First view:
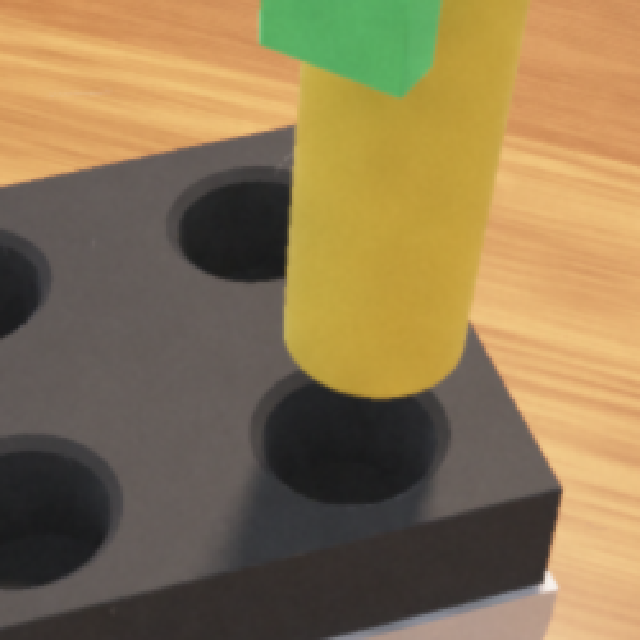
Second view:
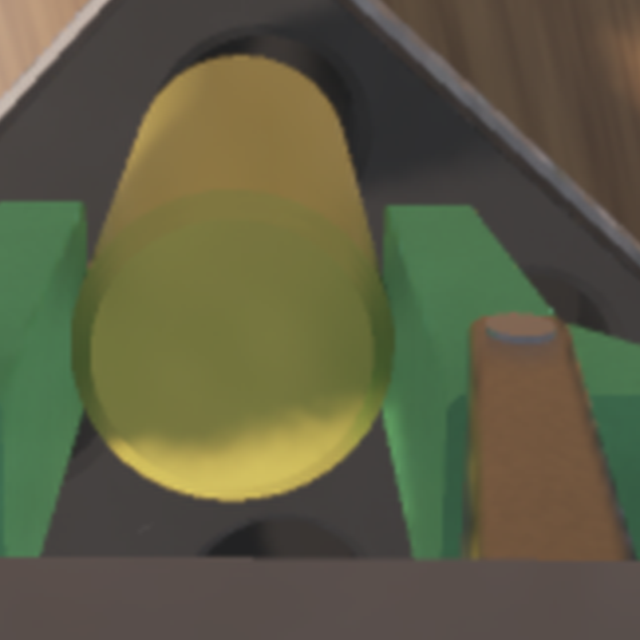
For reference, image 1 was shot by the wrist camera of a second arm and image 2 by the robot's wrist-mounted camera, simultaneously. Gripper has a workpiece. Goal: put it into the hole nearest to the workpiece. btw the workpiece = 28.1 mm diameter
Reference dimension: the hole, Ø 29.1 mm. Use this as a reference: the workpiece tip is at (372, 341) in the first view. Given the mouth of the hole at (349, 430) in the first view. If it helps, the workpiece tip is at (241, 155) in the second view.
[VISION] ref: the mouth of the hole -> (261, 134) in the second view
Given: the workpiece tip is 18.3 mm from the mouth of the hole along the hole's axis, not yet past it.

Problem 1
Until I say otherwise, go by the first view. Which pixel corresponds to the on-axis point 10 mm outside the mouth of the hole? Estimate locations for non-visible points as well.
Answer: (350, 388)

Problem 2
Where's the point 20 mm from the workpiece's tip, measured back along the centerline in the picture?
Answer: (385, 242)

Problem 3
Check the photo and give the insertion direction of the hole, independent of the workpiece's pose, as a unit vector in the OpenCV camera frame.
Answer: [0.04, 0.61, 0.79]

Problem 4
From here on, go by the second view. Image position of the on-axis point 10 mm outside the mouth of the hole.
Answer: (263, 152)

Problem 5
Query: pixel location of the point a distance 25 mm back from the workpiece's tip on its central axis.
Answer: (239, 203)

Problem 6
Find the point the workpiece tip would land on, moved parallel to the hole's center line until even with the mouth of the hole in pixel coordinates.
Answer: (238, 121)

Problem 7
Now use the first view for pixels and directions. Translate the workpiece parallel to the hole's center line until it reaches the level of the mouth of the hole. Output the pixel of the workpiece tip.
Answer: (369, 422)

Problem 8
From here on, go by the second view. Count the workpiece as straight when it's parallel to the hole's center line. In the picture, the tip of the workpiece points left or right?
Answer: right

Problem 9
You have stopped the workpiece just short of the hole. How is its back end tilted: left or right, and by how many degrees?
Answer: Left, 2°

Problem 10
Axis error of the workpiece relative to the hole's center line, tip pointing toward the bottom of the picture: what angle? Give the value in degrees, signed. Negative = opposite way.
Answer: 3

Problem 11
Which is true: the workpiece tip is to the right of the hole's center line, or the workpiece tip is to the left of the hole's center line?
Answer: Left

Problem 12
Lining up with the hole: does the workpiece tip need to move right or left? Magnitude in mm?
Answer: 3.3 mm right

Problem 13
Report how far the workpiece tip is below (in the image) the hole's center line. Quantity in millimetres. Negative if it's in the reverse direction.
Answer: -1.9

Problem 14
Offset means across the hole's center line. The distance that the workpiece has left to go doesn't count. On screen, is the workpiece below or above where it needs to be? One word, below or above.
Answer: above
